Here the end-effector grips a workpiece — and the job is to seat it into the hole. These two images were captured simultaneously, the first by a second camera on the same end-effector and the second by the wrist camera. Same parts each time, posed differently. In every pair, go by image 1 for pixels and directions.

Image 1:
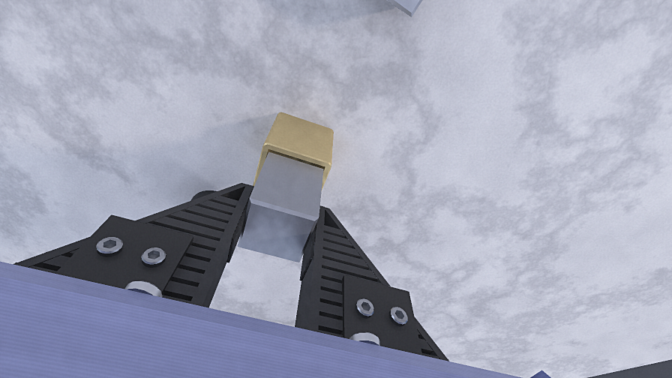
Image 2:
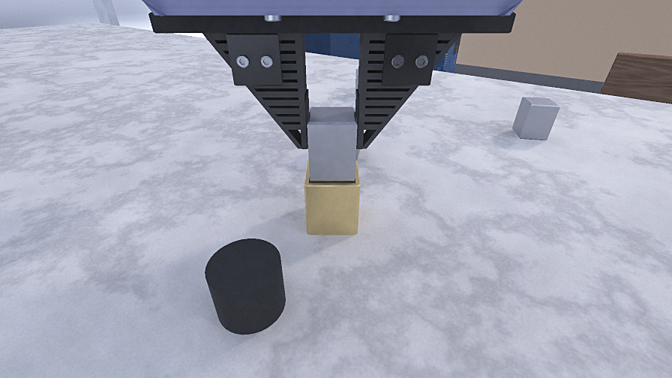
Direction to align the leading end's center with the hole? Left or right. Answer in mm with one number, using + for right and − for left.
0.0

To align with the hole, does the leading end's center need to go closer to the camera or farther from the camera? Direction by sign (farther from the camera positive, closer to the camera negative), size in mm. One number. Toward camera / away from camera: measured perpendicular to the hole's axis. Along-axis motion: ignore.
0.0

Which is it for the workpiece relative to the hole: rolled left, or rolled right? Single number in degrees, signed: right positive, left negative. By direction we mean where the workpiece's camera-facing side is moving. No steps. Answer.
0
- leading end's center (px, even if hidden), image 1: [289, 181]
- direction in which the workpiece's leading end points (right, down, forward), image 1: [0.03, -0.56, 0.83]

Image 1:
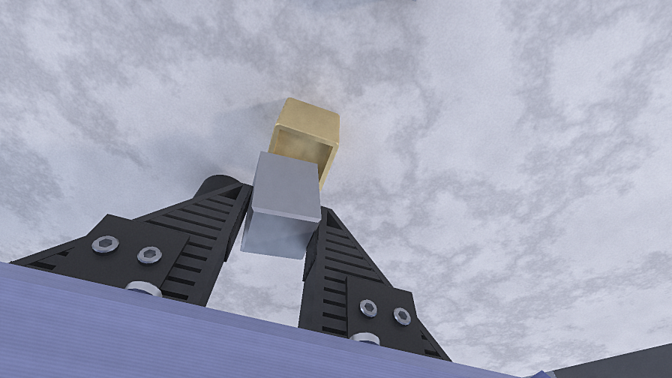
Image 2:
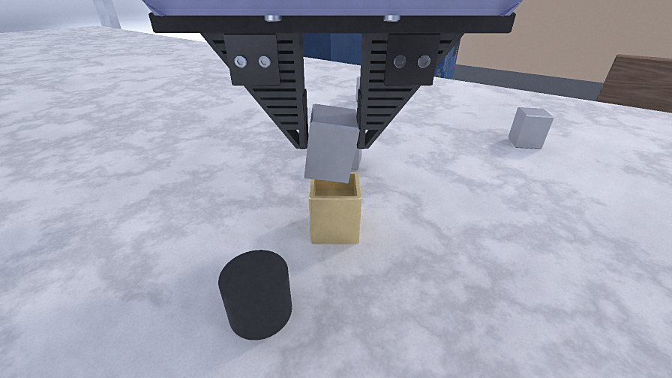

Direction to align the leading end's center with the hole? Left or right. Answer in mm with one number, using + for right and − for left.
4.0

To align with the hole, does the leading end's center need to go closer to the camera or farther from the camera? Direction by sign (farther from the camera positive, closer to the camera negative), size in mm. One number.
-2.4

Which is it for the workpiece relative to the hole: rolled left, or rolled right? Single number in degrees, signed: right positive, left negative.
0
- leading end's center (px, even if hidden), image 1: [282, 177]
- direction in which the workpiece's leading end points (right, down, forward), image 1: [-0.08, -0.65, 0.76]

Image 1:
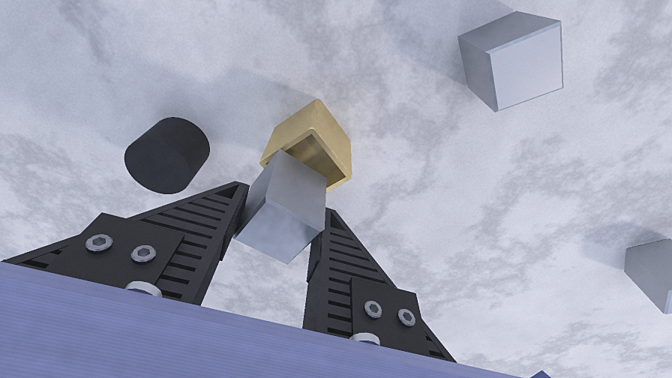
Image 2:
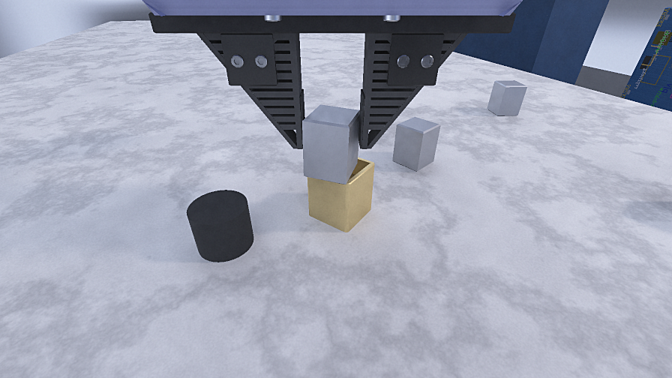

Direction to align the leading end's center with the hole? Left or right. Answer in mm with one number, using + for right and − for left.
5.0

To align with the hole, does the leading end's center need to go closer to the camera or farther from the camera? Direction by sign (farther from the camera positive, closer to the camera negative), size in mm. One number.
-5.3

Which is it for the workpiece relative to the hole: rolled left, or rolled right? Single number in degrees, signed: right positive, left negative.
-17
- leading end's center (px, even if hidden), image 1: [288, 180]
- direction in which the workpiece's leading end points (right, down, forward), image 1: [0.01, -0.58, 0.81]

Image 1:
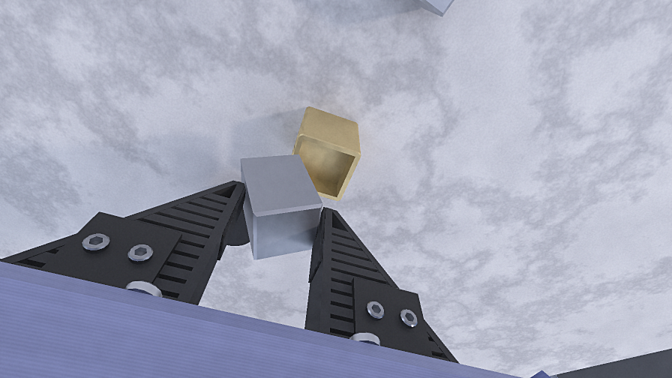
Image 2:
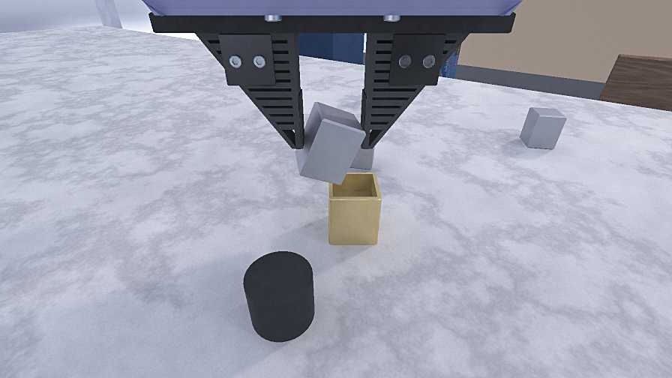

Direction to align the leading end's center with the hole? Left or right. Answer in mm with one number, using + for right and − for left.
17.1

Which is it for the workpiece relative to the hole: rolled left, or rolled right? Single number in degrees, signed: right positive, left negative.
-12
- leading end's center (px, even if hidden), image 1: [269, 178]
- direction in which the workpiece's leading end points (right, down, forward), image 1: [-0.34, -0.61, 0.72]

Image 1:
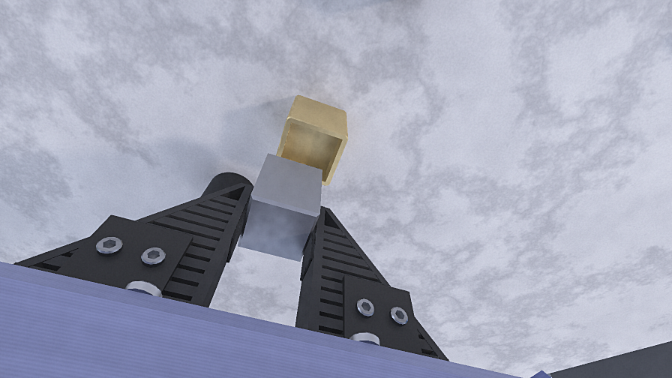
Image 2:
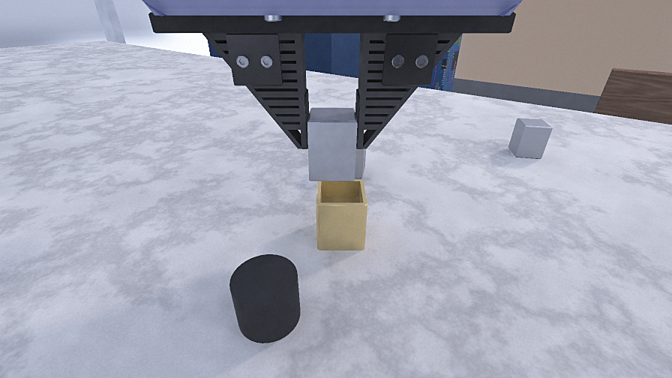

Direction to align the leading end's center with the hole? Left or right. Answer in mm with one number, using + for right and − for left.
5.1

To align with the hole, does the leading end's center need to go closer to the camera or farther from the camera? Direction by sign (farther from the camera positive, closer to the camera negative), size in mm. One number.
-5.8

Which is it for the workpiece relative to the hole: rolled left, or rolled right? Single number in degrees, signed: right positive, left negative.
0
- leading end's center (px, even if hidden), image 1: [288, 183]
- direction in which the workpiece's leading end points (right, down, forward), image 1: [0.00, -0.51, 0.86]

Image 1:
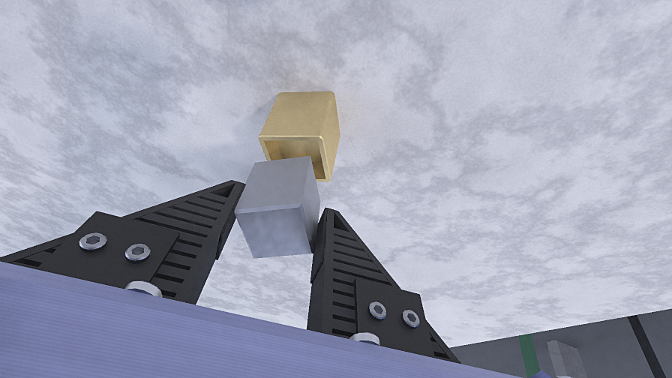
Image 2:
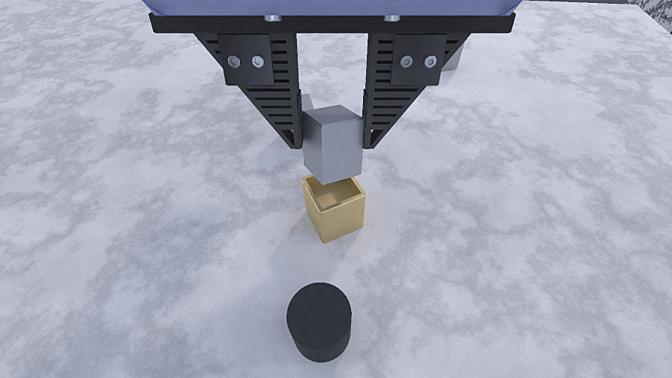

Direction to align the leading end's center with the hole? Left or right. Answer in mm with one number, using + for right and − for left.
0.1

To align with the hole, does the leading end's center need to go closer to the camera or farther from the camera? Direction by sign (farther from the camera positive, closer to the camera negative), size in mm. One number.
0.0

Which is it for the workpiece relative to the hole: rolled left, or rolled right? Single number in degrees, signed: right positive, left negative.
-3
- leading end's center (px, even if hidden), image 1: [289, 181]
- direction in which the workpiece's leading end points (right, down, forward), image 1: [0.03, -0.56, 0.83]
